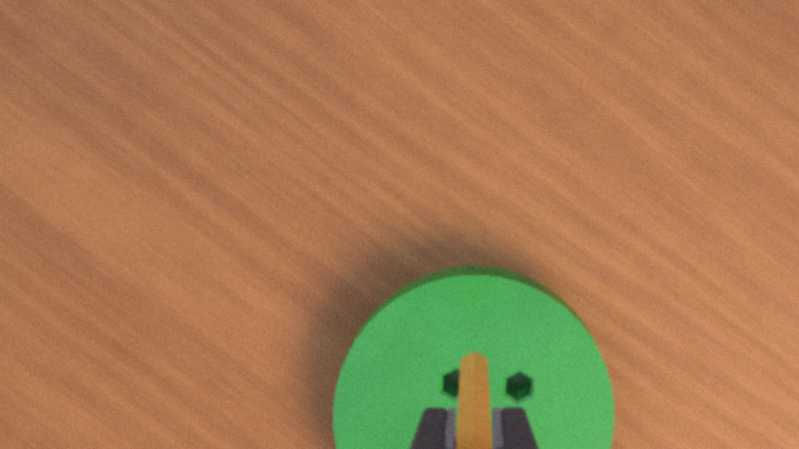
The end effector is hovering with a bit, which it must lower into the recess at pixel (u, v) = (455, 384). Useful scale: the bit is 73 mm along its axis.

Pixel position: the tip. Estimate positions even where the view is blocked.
(474, 365)
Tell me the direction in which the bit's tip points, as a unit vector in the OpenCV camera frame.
[-0.03, 0.01, 1.00]
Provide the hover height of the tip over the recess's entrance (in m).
0.0352 m
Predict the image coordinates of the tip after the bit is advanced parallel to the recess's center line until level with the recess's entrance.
(474, 327)
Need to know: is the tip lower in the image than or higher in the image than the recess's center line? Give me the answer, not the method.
higher
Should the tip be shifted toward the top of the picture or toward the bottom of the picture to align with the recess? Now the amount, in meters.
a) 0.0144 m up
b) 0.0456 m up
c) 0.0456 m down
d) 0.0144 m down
d
